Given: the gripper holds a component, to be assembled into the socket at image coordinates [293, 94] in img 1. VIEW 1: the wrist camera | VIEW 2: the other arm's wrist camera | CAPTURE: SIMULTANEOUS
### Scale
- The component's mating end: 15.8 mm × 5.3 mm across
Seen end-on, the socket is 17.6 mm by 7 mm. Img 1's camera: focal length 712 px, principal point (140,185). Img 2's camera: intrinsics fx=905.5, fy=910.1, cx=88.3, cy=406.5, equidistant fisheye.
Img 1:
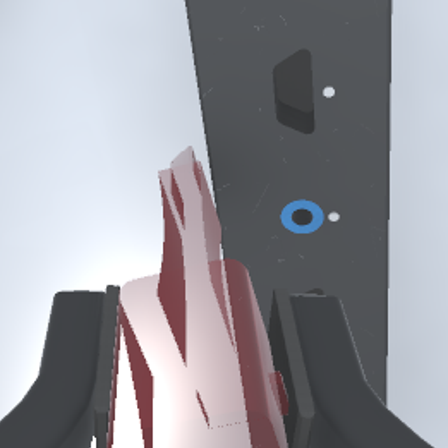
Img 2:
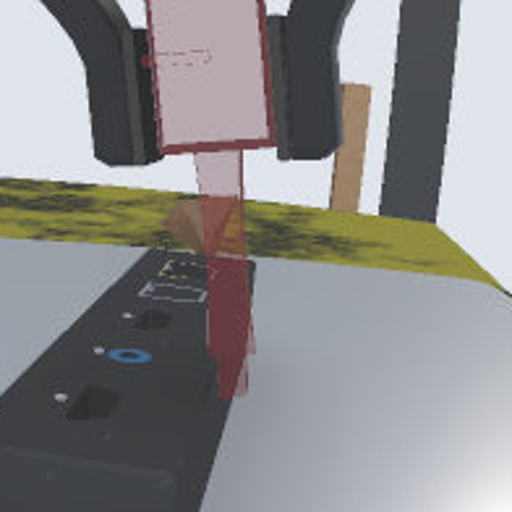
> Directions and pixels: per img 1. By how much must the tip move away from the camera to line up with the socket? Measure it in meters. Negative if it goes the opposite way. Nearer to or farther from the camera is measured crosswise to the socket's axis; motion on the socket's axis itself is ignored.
-0.021
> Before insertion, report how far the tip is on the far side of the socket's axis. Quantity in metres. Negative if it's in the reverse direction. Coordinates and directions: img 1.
0.021
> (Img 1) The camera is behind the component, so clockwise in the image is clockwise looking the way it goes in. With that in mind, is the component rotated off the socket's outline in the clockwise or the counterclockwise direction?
It's rotated off in the counterclockwise direction.
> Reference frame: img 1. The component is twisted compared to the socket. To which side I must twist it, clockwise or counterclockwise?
Clockwise
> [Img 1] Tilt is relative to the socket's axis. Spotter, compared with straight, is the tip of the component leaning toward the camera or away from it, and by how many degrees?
Away from the camera, 3.4°
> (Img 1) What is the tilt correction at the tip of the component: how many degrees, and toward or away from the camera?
3.4° toward the camera
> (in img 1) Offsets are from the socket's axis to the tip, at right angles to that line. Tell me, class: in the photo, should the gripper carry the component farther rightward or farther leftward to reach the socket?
It should carry it farther rightward.
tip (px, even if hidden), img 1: (189,177)
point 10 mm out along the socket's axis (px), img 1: (293,120)
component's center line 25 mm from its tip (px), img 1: (193,251)
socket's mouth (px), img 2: (96,403)
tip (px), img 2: (233,386)
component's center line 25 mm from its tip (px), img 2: (225,253)
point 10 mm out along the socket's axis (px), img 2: (99,347)
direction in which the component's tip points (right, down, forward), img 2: [0.10, 0.93, 0.34]
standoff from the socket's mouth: 0.001 m
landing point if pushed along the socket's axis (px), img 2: (232,389)
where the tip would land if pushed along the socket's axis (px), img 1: (189,175)
